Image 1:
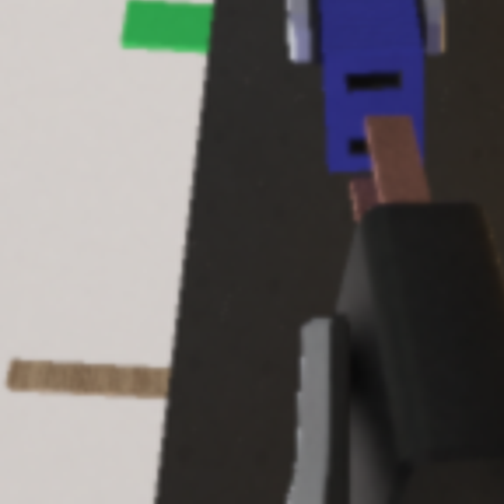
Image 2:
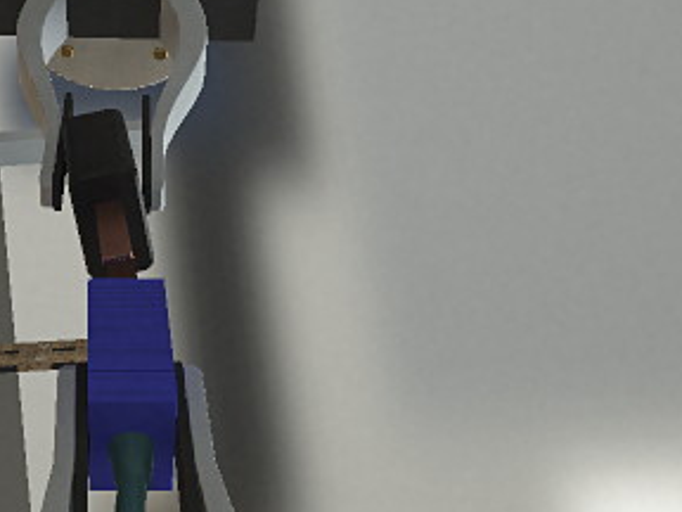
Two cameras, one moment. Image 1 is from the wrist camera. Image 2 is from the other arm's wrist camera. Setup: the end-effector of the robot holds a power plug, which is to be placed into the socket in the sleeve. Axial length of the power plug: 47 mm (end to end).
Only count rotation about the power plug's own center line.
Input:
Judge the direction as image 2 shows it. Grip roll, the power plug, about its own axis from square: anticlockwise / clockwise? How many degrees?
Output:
anticlockwise, 11°
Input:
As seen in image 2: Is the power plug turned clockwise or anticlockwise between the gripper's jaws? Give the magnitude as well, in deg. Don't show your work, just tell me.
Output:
anticlockwise, 11°
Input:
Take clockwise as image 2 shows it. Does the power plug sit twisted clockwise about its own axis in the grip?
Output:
no
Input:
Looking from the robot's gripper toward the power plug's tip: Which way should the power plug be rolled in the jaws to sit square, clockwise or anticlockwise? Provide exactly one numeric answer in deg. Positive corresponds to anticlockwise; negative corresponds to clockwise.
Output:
11
